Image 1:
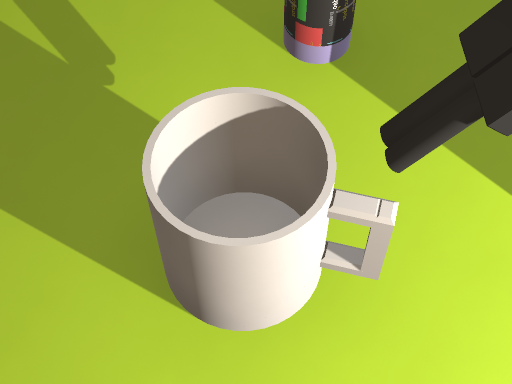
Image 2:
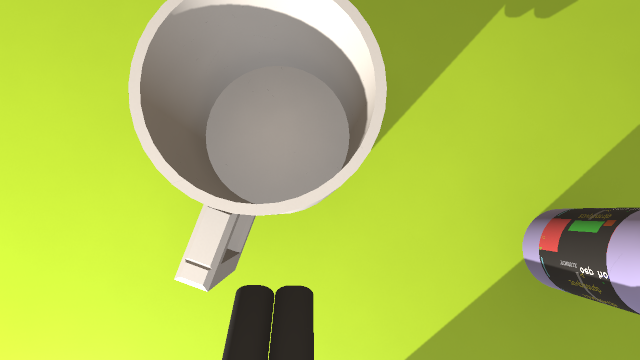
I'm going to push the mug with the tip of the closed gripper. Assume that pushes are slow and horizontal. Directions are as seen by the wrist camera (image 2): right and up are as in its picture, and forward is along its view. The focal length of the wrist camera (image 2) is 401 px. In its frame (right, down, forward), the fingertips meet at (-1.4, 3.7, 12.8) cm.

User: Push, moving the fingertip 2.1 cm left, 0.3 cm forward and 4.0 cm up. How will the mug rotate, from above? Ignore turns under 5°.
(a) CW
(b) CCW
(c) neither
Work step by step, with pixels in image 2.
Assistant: The push goes from (274, 294) to (211, 168).
In image 2, it goes mostly up.
The center of mass is at (267, 134). Projected to the push's height, it's at (255, 110).
The push's line passes left of the center of mass.
Pushing up, left of the center of mass, turns it clockwise.
Answer: a
